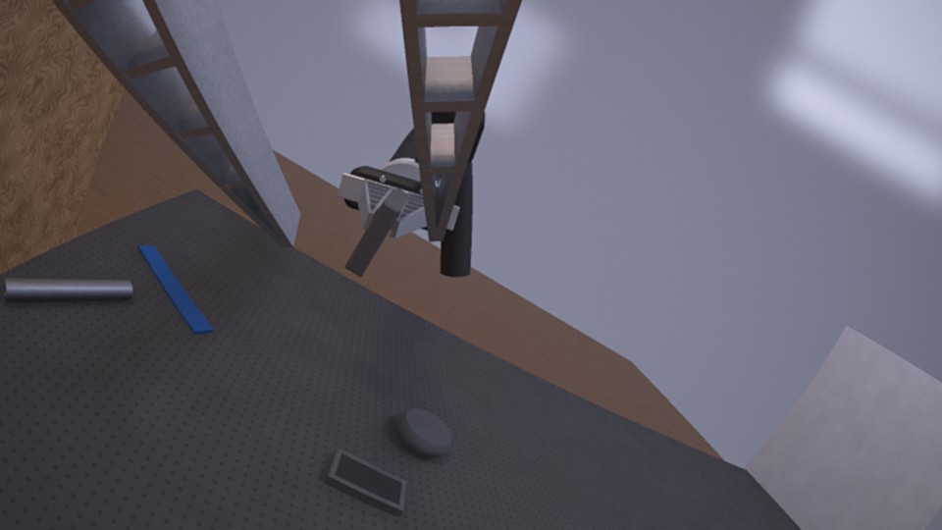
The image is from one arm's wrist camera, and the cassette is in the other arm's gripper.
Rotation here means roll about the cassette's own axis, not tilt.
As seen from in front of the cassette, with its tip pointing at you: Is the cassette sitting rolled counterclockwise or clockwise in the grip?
Clockwise

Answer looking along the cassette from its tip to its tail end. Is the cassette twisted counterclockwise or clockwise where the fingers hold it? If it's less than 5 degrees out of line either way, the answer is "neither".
Clockwise

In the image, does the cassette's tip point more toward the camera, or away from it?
Toward

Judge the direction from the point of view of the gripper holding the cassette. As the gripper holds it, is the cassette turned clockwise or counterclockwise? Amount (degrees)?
Counterclockwise, 15 degrees
